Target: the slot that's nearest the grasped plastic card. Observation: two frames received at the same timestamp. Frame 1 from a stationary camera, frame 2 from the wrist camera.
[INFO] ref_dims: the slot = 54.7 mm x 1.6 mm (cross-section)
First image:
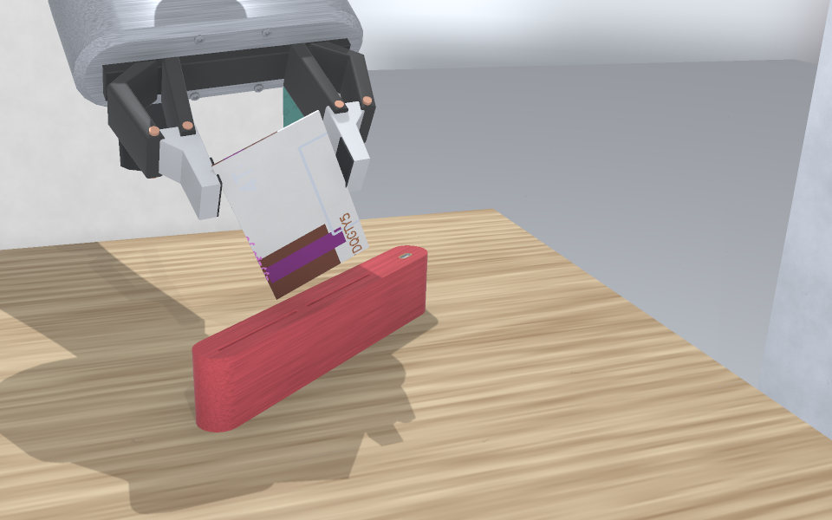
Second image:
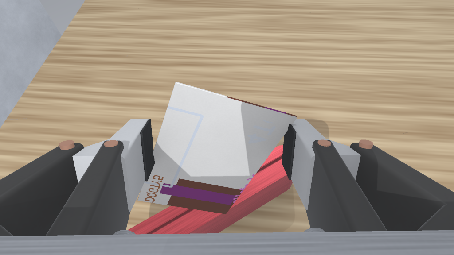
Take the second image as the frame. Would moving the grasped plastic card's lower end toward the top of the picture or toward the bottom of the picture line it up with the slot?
Down

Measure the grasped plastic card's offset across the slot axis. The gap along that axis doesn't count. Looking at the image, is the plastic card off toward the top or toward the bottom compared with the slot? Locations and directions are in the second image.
It's off toward the top of the image.

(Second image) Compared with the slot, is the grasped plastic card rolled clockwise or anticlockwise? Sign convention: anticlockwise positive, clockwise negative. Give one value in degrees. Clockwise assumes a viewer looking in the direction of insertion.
-30

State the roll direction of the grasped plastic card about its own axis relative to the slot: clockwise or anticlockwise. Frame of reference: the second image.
Clockwise

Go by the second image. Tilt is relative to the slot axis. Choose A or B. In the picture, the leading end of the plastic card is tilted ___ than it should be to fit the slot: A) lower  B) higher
A

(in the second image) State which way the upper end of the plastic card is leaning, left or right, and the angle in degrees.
Right, 24 degrees

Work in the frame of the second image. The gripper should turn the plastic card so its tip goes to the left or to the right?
So the tip goes to the right.
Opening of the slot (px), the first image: [339, 288]
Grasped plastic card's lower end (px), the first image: [323, 272]
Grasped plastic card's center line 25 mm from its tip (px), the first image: [308, 237]
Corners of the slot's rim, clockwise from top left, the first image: [306, 304], [368, 273], [370, 274], [308, 305]
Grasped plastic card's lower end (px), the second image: [183, 207]
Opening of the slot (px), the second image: [168, 222]
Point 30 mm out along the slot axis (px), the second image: [156, 206]
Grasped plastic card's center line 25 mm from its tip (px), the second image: [196, 183]
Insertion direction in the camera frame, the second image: [0.04, 0.57, 0.82]
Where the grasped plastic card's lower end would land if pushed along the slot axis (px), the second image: [187, 213]
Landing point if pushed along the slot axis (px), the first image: [323, 295]

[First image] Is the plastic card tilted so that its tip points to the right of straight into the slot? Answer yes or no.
yes

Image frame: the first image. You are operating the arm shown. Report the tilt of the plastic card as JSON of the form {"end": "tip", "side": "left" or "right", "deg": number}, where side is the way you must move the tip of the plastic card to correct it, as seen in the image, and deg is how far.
{"end": "tip", "side": "left", "deg": 17}
